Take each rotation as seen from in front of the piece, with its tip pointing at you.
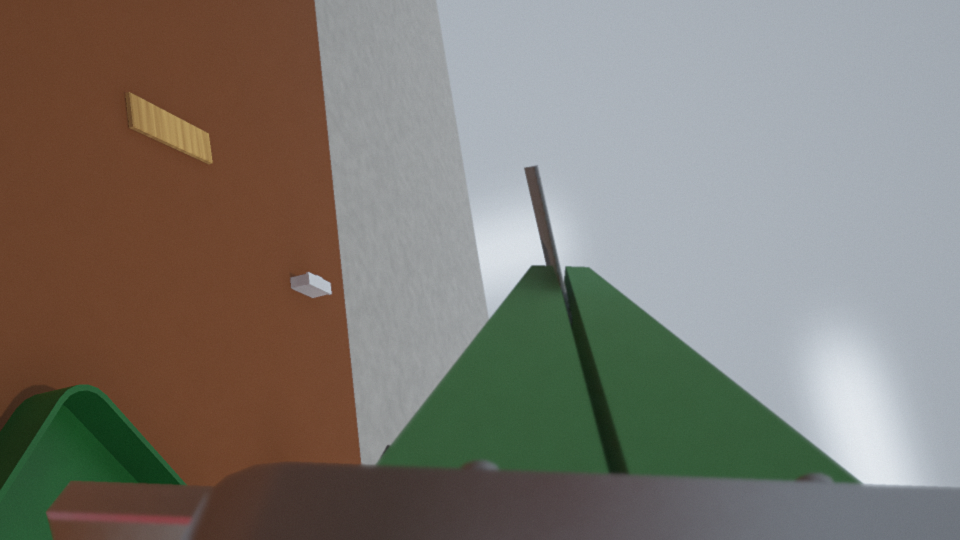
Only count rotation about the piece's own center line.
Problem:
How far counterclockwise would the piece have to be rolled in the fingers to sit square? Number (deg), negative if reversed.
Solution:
15
